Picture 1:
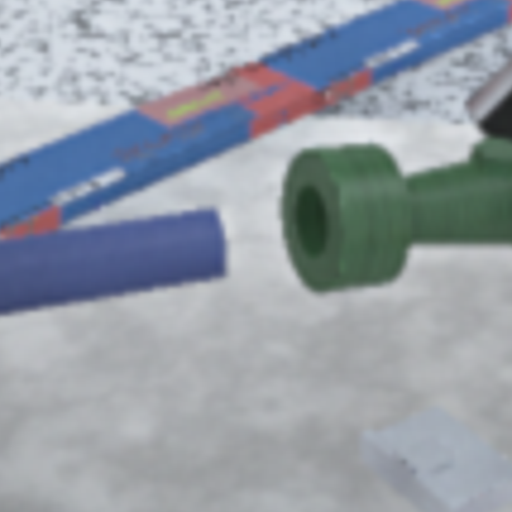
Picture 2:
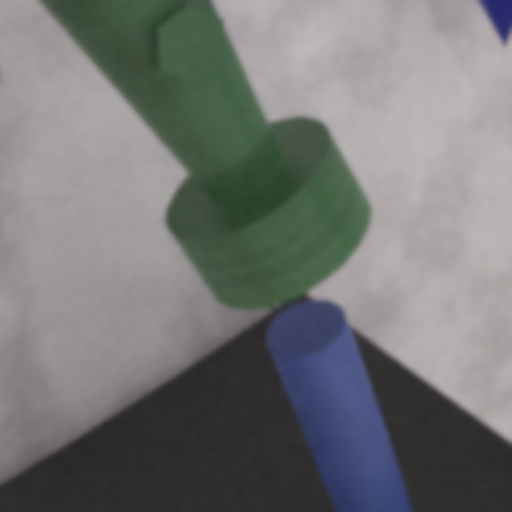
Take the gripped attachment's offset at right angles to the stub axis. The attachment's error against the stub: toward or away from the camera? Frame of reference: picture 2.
Toward

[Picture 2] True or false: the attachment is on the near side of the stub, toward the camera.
True

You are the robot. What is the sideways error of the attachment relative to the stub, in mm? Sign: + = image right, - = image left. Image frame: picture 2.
+1.7 mm

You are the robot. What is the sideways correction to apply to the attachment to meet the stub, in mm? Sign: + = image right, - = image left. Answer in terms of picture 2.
-1.7 mm

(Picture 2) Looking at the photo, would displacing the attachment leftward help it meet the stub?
Yes

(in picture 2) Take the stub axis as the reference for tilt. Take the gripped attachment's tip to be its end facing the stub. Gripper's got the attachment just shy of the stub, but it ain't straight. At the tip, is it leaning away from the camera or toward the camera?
Toward

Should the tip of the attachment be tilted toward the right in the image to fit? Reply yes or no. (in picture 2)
no

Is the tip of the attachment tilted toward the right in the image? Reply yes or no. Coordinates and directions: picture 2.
yes
